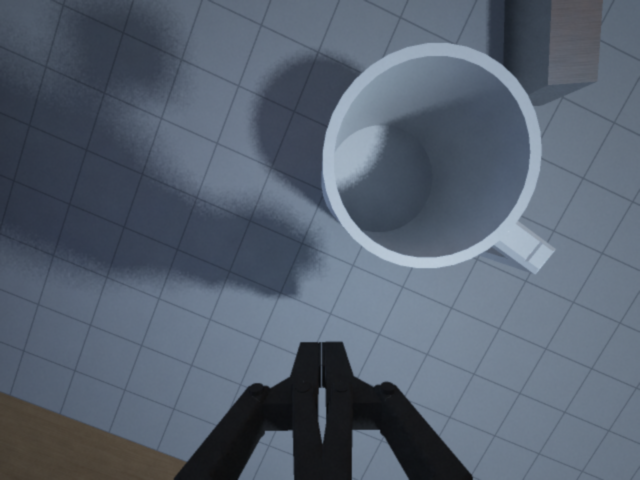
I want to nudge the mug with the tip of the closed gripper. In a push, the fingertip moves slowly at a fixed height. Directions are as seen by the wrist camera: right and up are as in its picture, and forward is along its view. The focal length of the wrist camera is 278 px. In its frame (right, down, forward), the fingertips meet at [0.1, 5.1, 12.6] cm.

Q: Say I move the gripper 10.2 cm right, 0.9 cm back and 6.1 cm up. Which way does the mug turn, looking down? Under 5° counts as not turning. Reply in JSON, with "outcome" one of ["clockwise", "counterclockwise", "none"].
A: {"outcome": "counterclockwise"}

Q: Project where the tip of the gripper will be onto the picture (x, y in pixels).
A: [563, 215]

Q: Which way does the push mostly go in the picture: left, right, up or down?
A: right

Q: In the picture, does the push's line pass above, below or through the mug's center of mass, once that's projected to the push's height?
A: Below it
